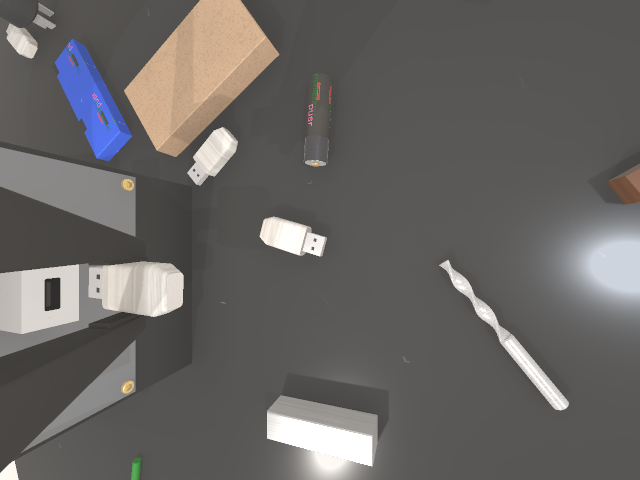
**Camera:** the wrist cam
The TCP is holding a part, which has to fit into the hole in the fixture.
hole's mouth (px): (52, 294)
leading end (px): (94, 281)
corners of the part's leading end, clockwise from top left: (88, 267), (100, 266), (100, 295), (88, 297)
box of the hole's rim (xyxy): [44, 277, 60, 311]
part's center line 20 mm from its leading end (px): (130, 285)
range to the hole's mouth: 15.7 cm
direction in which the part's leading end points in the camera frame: [-0.94, -0.03, 0.33]
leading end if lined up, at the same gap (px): (75, 296)
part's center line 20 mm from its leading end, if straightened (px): (130, 284)
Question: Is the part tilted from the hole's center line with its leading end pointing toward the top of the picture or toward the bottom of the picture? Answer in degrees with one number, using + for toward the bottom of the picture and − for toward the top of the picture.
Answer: -1.7
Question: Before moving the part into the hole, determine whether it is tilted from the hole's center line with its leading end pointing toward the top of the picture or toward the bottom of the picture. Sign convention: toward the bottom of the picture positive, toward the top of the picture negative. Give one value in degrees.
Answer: -1.7
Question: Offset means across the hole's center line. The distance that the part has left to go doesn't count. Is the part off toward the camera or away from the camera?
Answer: away from the camera
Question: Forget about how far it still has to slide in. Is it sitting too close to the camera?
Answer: No
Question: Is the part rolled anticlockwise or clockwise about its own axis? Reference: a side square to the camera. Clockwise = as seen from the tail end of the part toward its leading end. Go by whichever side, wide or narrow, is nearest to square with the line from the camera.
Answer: anticlockwise
